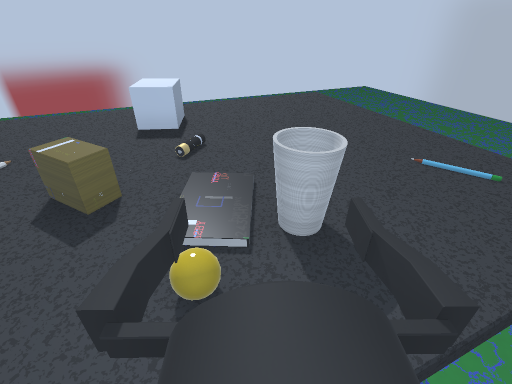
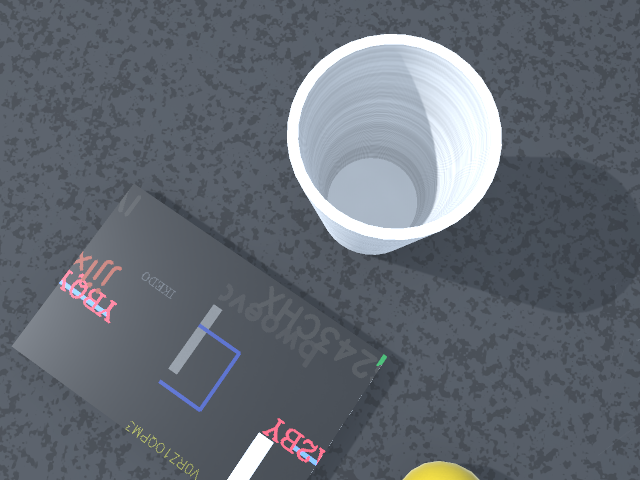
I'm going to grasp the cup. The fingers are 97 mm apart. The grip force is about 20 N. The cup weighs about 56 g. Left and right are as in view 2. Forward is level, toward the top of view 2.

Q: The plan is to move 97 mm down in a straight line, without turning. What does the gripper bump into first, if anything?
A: The ball
